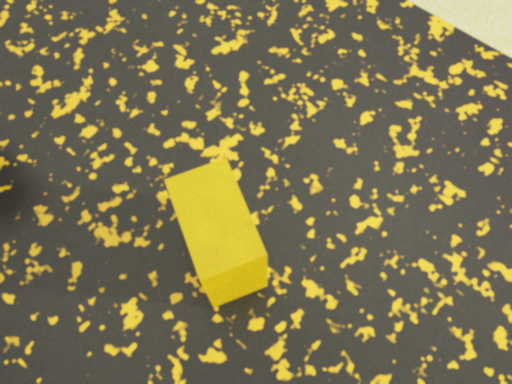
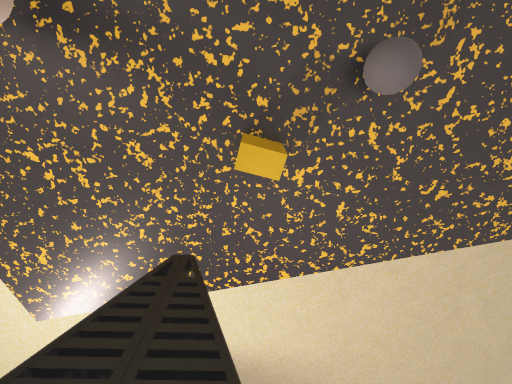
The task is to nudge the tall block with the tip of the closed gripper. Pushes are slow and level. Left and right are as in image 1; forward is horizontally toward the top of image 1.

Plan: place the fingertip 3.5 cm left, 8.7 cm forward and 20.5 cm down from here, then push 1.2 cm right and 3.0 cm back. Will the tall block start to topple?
No.
